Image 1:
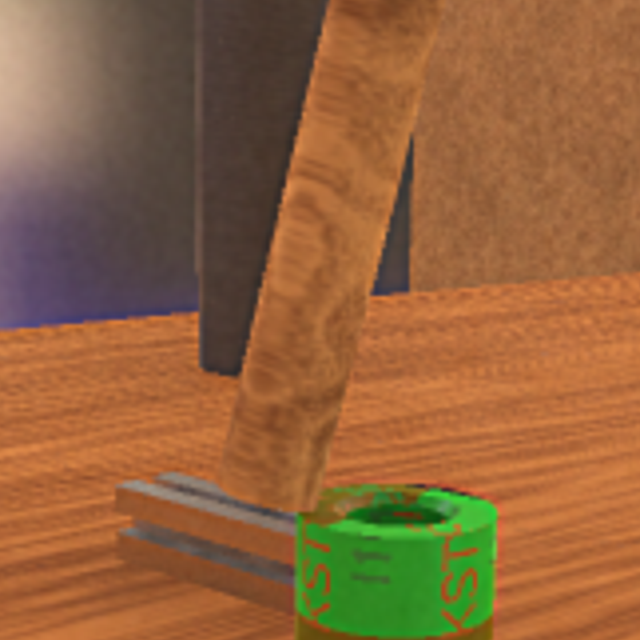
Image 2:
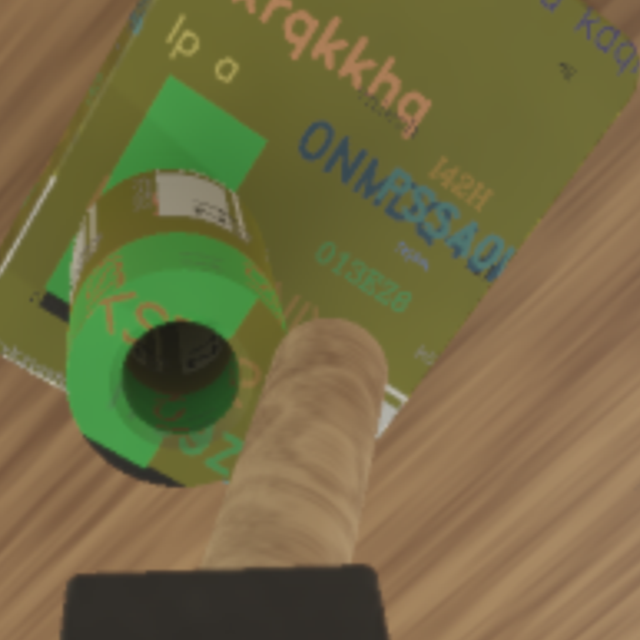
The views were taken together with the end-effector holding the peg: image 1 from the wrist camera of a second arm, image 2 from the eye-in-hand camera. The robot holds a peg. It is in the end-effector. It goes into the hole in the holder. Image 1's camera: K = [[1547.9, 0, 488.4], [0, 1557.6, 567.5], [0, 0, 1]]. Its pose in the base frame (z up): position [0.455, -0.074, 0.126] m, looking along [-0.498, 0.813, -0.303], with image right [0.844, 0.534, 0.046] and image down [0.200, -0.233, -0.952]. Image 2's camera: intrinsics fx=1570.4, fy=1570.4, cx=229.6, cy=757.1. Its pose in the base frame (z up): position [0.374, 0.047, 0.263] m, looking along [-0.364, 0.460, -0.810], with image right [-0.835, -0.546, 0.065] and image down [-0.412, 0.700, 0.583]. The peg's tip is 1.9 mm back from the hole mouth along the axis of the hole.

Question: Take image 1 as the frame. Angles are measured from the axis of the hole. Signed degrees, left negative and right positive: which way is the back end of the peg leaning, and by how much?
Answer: +13°
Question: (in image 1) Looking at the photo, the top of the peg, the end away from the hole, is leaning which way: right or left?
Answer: right
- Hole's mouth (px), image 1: [397, 508]
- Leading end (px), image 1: [266, 494]
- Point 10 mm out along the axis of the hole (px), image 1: [399, 444]
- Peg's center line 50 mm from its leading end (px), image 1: [347, 163]
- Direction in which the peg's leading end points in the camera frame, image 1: [-0.27, 0.93, 0.27]
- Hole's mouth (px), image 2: [181, 383]
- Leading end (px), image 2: [329, 373]
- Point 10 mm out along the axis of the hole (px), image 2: [184, 413]
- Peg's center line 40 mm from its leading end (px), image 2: [290, 516]
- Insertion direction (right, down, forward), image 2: [-0.07, -0.58, 0.81]
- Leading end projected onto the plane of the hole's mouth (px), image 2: [328, 368]
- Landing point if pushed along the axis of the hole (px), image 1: [266, 506]
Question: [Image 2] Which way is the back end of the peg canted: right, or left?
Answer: It's canted left.
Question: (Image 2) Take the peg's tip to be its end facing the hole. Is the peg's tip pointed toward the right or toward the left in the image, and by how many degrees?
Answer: Toward the right, 13°
